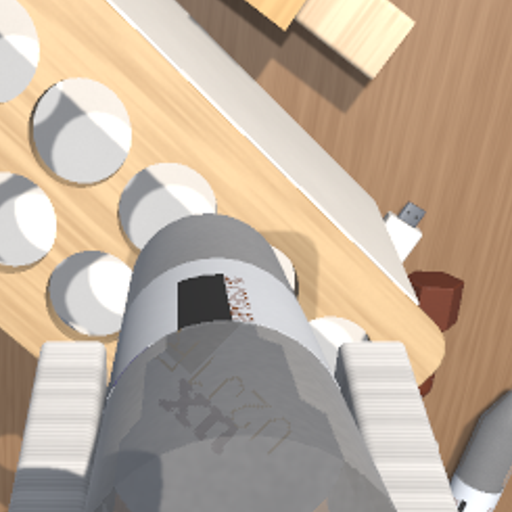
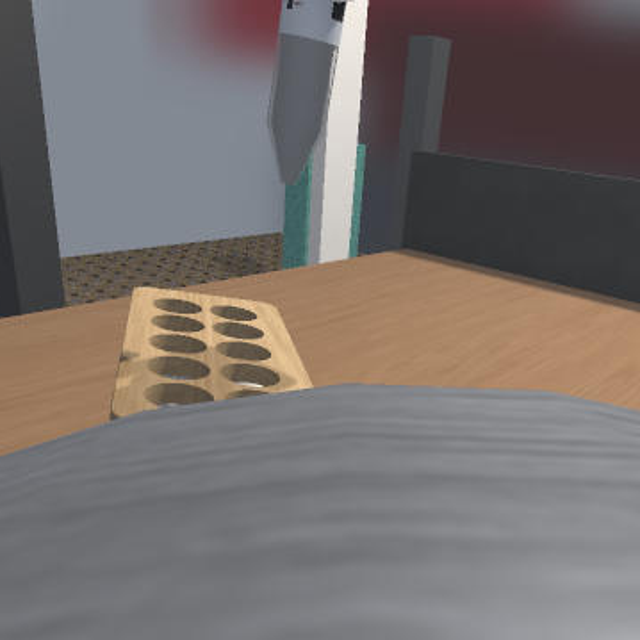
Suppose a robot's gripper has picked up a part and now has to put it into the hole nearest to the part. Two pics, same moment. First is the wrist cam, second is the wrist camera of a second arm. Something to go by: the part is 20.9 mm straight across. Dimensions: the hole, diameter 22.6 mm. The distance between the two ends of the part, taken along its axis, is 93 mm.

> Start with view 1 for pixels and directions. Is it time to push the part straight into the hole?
Not yet. Shift the part 6.1 mm to the left and 4.2 mm toward the bottom of the picture. Then push it straight in.
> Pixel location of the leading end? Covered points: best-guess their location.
(202, 261)
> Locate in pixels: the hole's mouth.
(167, 215)
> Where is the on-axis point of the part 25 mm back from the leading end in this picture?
(207, 303)
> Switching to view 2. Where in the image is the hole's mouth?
(243, 350)
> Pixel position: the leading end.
(287, 183)
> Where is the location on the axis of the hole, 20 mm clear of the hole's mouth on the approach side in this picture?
(250, 303)
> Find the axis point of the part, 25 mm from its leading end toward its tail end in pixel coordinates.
(298, 109)
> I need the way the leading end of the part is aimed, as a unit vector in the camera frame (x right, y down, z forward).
[-0.20, 0.89, 0.41]
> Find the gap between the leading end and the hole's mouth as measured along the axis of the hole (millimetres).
66.8 mm
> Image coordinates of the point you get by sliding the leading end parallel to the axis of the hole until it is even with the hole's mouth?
(261, 354)
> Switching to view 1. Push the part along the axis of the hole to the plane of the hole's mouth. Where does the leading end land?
(195, 196)
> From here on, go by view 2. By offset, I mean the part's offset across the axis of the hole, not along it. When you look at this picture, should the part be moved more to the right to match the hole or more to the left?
left
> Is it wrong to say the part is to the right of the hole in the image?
No
